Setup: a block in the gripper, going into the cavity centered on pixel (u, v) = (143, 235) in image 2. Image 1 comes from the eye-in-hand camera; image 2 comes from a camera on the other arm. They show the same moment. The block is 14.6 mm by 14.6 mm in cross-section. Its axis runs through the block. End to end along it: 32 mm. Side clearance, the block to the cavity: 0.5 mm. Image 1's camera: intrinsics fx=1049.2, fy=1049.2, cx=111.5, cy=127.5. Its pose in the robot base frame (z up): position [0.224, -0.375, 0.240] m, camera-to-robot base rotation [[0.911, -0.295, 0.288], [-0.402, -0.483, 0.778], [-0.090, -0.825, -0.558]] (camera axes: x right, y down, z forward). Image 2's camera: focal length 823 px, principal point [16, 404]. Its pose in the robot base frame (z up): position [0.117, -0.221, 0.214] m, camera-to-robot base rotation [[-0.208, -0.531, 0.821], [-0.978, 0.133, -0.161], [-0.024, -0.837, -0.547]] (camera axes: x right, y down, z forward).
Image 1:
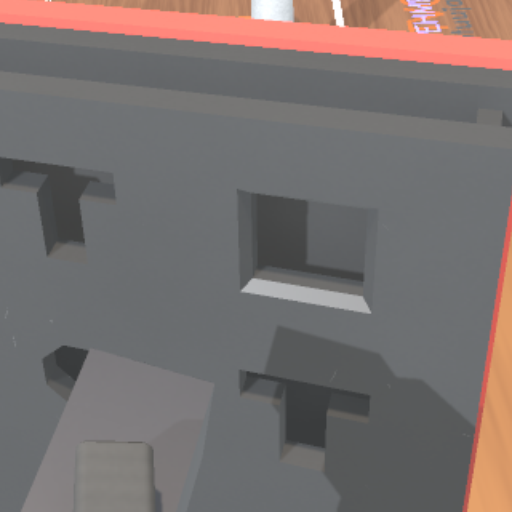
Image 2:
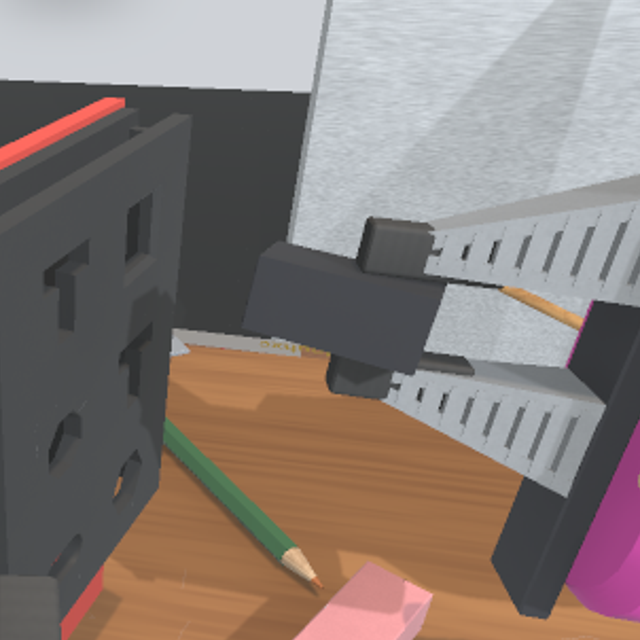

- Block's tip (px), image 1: [148, 401]
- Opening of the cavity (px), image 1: [305, 252]
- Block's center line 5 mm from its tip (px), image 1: [136, 436]
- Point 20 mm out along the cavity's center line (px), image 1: [273, 358]
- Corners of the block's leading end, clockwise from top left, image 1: [91, 345], [215, 381], [203, 454], [88, 419]
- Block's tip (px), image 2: [258, 283]
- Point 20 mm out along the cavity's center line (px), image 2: [229, 252]
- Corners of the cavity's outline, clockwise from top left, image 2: [130, 213], [159, 192], [154, 256], [127, 280]
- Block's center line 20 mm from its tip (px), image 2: [362, 310]
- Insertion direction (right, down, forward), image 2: [-0.85, -0.27, 0.45]
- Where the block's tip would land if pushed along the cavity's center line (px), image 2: [119, 254]
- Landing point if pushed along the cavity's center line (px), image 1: [215, 237]

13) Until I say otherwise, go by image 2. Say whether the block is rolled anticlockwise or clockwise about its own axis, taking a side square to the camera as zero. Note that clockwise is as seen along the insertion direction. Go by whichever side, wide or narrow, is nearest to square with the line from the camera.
Anticlockwise

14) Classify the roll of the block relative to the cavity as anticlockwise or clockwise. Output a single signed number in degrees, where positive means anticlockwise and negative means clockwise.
-9

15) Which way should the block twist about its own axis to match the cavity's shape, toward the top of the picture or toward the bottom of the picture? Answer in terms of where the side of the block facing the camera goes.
Down

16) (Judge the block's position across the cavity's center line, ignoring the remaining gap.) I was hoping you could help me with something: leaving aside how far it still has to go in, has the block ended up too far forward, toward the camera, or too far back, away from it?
forward

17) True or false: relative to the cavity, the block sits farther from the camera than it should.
False

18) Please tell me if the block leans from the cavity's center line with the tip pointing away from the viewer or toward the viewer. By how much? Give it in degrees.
3 deg toward

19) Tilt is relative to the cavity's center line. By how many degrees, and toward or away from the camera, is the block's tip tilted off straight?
3 degrees, toward the camera.

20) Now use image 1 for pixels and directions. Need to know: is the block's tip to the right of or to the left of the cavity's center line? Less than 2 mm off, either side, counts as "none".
Left

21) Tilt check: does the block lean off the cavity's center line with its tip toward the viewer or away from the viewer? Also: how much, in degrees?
3 deg toward

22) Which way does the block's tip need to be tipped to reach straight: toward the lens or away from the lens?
Away from the lens, by 3°.
